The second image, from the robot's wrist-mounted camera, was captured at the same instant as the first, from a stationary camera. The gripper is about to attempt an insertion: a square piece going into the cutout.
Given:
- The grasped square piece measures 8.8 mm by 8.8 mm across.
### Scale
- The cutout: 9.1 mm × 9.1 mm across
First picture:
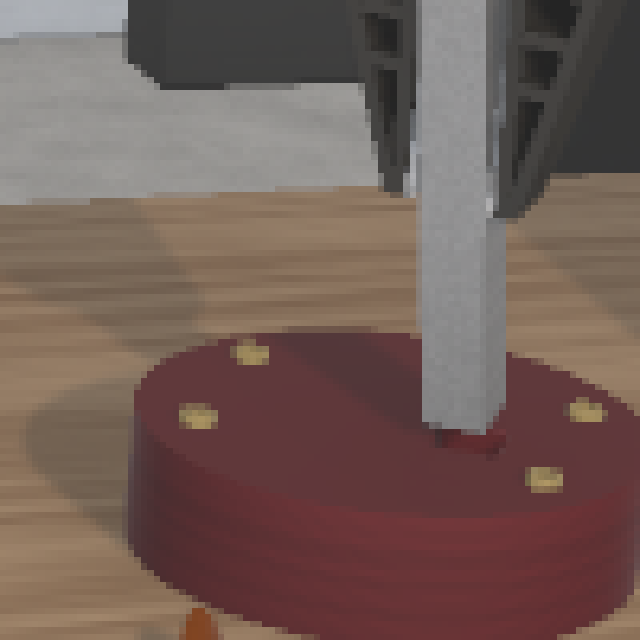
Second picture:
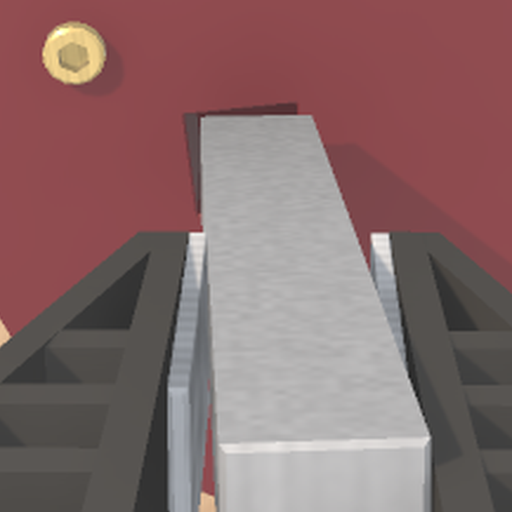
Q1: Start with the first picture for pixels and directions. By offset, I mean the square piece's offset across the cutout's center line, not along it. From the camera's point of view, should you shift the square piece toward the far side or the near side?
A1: The far side

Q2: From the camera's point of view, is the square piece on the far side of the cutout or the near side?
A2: The near side

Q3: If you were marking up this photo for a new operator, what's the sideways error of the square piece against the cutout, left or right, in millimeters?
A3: Left, 1 mm

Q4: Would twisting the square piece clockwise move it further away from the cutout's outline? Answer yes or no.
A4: Yes

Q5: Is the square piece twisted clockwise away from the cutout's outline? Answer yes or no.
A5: Yes

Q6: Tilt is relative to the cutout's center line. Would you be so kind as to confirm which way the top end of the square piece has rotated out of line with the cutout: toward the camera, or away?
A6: Toward

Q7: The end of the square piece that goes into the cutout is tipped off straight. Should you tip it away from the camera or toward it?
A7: toward

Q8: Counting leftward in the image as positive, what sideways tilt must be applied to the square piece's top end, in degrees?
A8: -5.2°

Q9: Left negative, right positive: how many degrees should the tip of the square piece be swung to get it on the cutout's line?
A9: -5.2°
